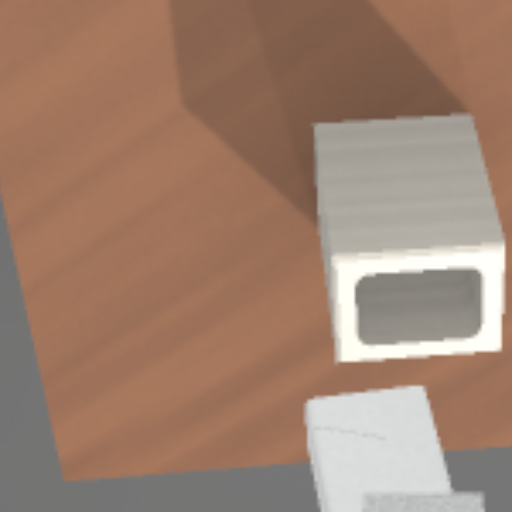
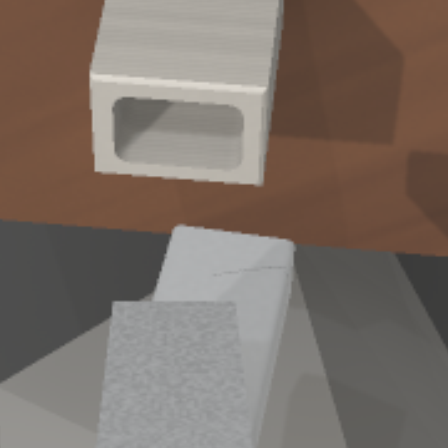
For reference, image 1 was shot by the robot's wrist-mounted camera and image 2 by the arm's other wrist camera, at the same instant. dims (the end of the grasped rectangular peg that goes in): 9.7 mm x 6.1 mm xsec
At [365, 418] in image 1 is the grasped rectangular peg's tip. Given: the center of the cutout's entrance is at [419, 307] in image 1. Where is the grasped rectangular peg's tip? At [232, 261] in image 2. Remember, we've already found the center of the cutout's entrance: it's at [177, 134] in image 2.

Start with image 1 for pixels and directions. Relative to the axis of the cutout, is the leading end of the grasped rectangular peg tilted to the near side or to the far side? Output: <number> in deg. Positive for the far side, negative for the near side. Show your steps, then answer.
If it were straight, the grasped rectangular peg would be seen about 39° from end-on
It's seen about 46° from end-on
Its back end leans 46 - 39 = 7° to the far side, so its leading end points to the near side
So: -7

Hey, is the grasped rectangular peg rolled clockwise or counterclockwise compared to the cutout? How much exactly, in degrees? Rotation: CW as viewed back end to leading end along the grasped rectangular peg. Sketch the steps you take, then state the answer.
Across its leading end, its midline runs from [306, 426] to [424, 411]
Matched to the cutout, that would run from [306, 426] to [424, 411]
So it's rolled about 0°
So: 0 degrees

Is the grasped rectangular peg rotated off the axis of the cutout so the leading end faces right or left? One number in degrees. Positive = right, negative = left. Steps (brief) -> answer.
Leading end at [365, 418]
10 mm back along its center line: [387, 510]
If it were straight, that would be at [378, 501]
The difference has a component of 7.6 px right
At about 12.93 px/mm, that's 7.6 / 12.93 = 0.6 mm
Its back end leans asin(0.6 / 10) = 3° that way, so its leading end points left
So: -3
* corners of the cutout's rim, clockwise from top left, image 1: [354, 275], [483, 266], [481, 337], [357, 346]
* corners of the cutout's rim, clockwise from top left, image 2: [111, 95], [244, 106], [241, 171], [114, 161]
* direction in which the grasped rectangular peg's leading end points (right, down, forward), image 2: [0.19, -0.74, 0.65]
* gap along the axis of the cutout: 14.2 mm
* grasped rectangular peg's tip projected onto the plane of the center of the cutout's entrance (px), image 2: [248, 137]
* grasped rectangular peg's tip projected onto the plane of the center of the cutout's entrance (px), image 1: [350, 314]

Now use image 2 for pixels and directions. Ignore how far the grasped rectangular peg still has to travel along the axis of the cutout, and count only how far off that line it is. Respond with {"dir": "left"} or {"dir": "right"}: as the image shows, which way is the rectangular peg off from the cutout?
{"dir": "right"}

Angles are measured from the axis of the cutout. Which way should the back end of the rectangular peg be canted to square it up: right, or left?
It should be canted right.

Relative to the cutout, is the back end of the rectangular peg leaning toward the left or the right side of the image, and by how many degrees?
Toward the left side, 5 degrees
